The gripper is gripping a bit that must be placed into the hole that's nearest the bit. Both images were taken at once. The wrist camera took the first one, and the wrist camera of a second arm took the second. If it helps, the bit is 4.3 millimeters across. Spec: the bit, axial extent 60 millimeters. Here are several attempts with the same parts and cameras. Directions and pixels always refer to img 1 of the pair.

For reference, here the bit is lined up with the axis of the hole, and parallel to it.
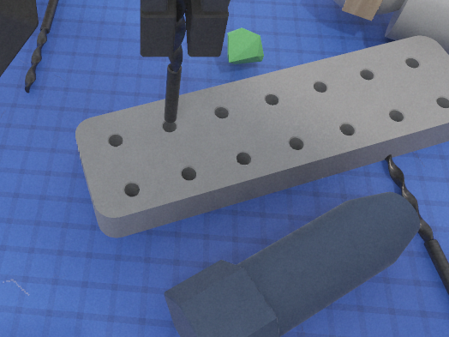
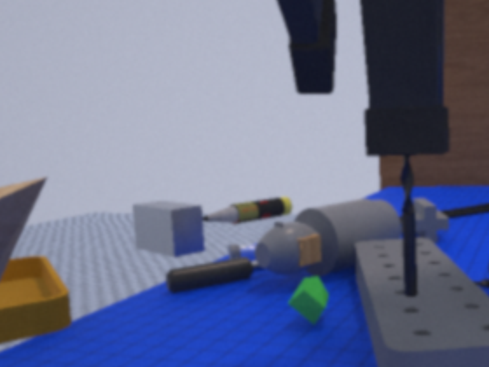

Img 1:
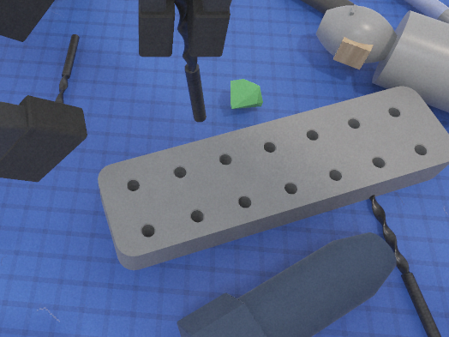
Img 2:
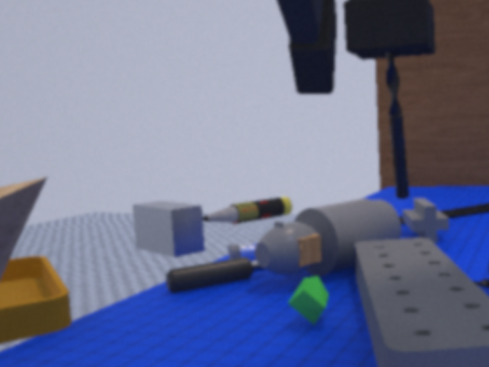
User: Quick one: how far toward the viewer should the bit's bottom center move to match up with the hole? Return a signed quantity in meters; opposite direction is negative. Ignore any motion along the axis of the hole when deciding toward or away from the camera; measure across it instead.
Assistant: 0.0031
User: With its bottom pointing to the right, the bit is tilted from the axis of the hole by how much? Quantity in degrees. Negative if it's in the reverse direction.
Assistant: 11
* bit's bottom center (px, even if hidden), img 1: [200, 117]

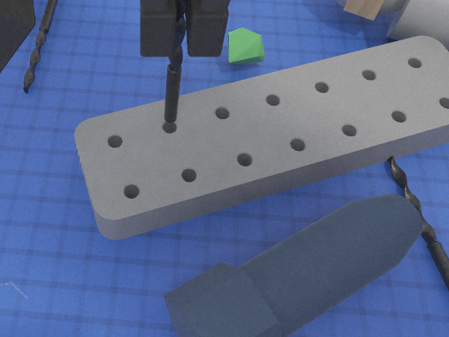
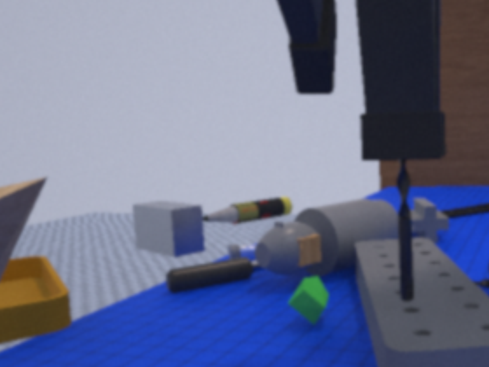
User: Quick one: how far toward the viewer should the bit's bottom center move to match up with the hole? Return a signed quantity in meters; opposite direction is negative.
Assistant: 0.0013
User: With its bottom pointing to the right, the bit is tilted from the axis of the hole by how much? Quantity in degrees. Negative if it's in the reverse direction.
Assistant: 0
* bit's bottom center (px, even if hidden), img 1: [170, 118]

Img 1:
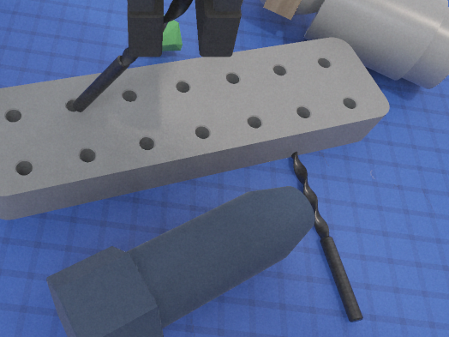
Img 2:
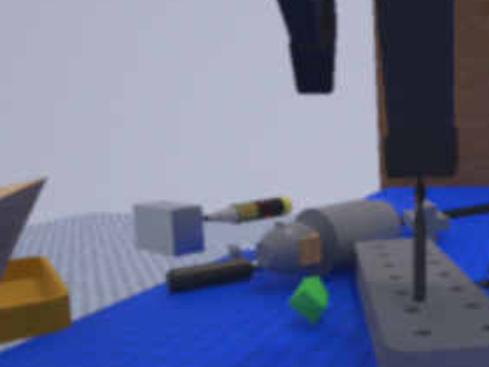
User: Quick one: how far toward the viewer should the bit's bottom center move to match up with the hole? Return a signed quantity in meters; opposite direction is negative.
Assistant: -0.0026
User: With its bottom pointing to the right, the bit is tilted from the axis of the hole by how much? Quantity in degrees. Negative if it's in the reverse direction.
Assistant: -29
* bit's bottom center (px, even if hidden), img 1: [77, 107]
